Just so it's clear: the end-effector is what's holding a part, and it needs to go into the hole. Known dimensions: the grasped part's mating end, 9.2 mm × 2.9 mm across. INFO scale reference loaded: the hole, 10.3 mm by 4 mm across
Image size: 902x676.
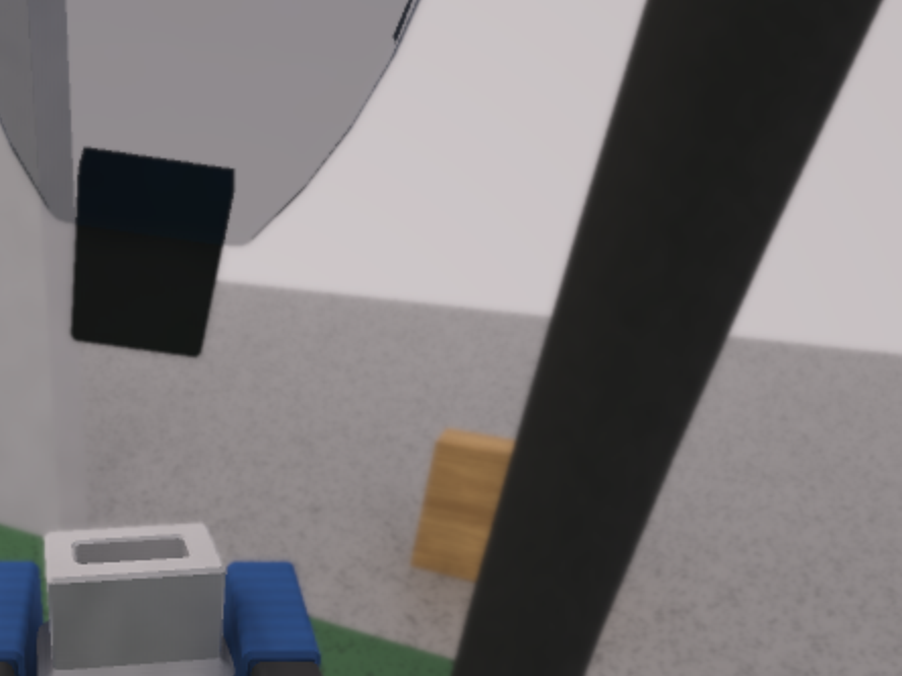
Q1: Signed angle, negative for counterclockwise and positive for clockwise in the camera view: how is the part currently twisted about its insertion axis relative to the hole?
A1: 10°
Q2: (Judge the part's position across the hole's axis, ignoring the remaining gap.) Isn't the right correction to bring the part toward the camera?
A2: No
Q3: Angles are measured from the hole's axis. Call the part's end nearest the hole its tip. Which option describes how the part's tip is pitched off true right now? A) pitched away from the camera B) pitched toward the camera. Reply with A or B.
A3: A
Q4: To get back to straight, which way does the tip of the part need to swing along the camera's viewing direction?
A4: Toward the camera
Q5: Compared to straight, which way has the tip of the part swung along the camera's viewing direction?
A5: Away from the camera
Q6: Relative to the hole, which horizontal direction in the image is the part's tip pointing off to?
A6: Left
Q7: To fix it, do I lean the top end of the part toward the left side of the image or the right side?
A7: Left side
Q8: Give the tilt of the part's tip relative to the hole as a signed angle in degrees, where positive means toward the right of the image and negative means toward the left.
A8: -6°
